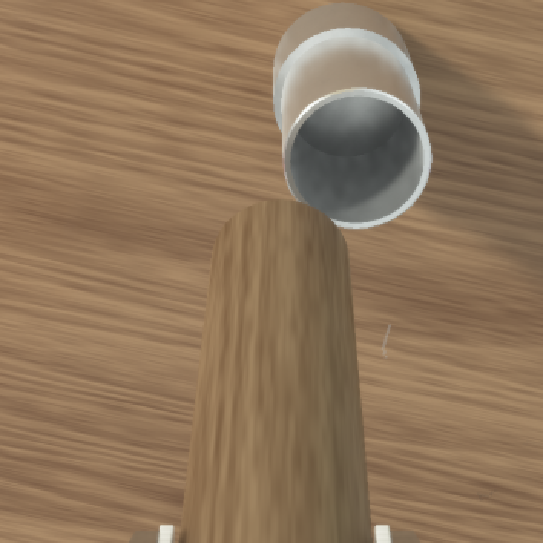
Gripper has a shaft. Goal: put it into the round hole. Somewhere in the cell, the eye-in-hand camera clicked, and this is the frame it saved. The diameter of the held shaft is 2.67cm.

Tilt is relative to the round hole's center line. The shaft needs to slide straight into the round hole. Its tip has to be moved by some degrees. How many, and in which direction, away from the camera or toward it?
4 degrees, away from the camera.
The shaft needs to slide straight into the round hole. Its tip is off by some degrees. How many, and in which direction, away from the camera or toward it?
4 degrees, toward the camera.
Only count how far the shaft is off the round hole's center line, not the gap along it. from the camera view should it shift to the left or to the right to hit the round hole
to the right
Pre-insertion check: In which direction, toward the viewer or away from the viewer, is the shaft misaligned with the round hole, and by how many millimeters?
Away from the viewer, 12.0 mm
